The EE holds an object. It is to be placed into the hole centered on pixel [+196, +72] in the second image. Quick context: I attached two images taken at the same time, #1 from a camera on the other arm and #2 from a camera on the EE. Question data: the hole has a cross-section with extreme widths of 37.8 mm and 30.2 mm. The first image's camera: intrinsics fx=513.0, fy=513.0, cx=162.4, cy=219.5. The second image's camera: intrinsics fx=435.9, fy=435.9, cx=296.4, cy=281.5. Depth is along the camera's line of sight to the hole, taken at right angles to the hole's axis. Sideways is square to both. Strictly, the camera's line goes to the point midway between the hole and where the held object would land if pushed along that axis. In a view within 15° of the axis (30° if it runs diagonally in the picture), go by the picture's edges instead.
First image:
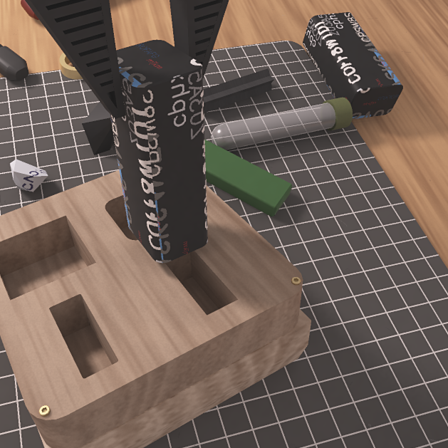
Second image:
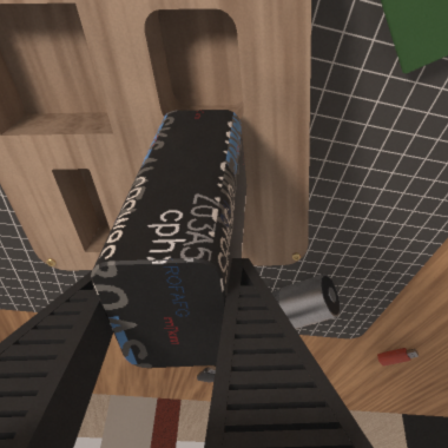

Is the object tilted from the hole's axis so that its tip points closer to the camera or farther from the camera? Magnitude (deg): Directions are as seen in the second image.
0°
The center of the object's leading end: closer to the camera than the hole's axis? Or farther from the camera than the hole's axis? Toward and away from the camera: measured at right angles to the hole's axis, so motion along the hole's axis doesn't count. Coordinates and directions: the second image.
Farther
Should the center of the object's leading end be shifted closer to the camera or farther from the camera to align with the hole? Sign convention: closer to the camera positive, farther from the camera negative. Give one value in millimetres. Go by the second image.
25.0
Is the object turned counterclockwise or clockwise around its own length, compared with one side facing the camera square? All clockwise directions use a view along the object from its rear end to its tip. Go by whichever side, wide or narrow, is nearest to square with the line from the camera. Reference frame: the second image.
Counterclockwise
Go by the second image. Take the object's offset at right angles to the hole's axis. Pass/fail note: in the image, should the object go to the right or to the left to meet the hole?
To the left
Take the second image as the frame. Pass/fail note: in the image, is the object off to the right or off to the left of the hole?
Off to the right
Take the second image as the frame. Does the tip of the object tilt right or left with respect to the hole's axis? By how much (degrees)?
Left, 1°
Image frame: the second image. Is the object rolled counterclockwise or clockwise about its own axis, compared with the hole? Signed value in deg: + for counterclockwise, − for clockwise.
0
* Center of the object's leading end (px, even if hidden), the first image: [167, 233]
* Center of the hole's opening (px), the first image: [141, 211]
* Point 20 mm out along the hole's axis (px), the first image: [136, 180]
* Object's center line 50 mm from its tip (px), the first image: [158, 142]
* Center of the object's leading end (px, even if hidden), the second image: [207, 156]
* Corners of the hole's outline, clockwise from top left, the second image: [139, 9], [235, 8], [245, 125], [164, 127]
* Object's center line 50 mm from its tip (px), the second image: [189, 233]
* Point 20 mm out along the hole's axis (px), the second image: [187, 91]
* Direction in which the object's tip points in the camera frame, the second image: [-0.05, -0.66, 0.75]
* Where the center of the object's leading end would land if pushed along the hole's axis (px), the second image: [209, 149]
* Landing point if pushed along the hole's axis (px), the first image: [168, 242]
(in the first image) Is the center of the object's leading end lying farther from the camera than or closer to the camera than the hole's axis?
Closer
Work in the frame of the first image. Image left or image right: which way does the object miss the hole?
Image right
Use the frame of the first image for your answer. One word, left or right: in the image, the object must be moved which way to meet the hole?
left
